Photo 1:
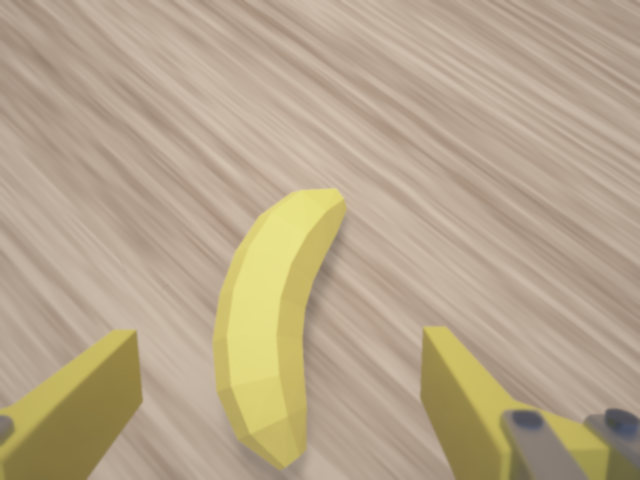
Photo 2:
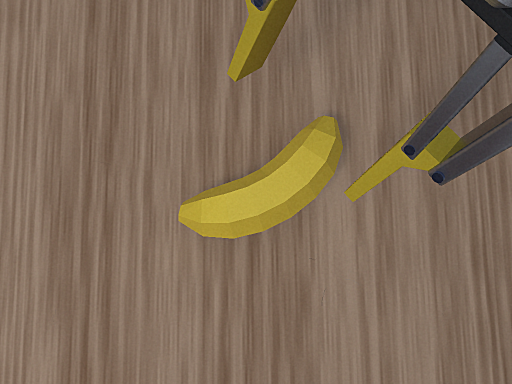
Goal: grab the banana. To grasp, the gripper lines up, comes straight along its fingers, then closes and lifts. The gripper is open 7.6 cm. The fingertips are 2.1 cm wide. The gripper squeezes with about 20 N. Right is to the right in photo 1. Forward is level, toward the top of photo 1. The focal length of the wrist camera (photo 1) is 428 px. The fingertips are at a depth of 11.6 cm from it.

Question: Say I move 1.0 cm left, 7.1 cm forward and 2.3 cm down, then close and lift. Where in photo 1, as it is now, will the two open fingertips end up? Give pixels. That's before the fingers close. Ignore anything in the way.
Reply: (164, 173) and (367, 171)

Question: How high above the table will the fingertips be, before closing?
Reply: 3.7 cm

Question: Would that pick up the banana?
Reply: No.

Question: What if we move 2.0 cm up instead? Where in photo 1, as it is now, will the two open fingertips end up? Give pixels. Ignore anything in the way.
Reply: (105, 361) and (441, 358)
